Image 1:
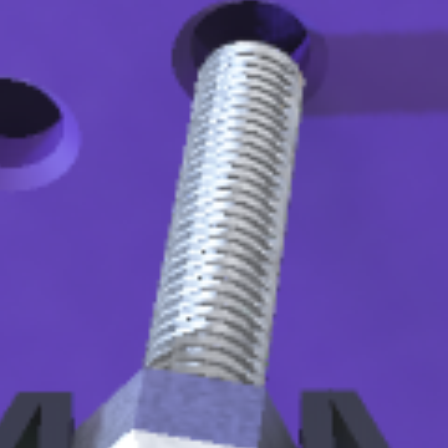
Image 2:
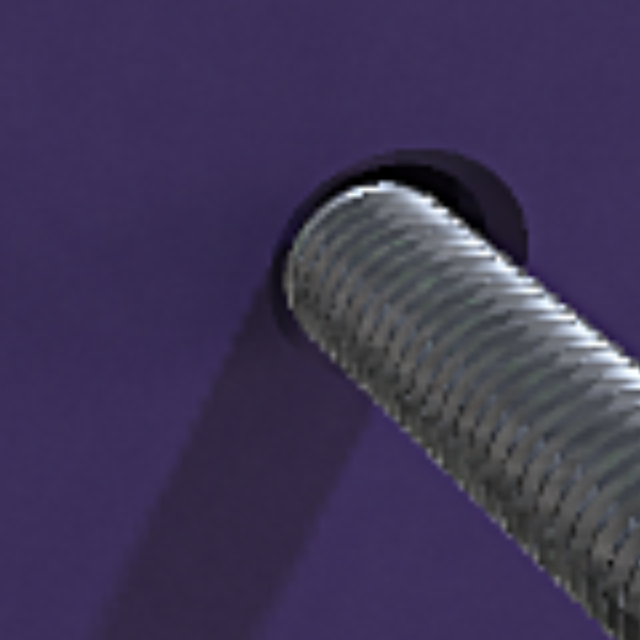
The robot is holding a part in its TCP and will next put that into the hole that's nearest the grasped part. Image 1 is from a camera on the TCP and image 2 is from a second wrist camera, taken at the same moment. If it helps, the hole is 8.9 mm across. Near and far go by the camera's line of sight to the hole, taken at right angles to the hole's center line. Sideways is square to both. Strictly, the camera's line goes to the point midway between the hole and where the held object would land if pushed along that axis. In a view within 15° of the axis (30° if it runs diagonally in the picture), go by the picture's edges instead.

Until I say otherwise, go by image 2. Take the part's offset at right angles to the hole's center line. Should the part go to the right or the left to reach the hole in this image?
The right
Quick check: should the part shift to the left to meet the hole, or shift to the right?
It should shift to the right.
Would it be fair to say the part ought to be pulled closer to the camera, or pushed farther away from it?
pushed
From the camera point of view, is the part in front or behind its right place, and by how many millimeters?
In front, 1.4 mm
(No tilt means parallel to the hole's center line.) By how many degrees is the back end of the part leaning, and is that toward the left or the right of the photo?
5°, toward the right.
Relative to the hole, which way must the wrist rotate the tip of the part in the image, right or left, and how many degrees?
Right, 5 degrees
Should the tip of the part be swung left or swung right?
It should be swung right.
